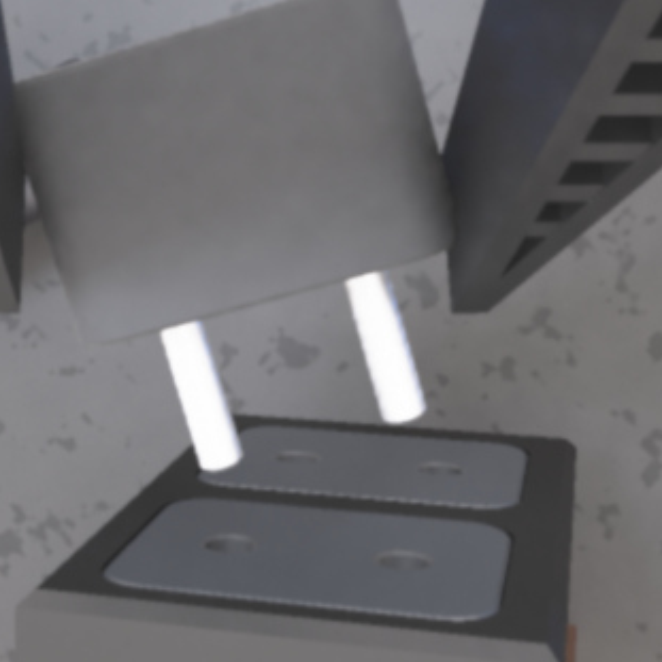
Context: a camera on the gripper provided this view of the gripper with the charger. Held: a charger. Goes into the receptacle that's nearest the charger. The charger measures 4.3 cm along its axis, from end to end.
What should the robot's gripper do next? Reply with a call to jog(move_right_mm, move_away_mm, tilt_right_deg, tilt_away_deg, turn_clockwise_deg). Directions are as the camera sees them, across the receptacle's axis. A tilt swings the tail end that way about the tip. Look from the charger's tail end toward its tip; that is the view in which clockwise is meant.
jog(0.5, 9.0, 17, 4, 10)
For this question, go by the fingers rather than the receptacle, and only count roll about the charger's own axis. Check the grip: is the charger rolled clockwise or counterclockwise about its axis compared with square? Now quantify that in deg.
4.7° clockwise
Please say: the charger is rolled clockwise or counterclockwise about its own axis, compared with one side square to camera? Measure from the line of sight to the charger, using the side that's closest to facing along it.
clockwise
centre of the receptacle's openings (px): (315, 551)
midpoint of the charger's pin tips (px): (313, 441)
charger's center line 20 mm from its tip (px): (258, 253)
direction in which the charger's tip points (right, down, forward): [0.29, 0.94, 0.18]
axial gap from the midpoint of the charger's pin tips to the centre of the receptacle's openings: 14.5 mm
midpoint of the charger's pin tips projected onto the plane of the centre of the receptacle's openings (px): (310, 579)
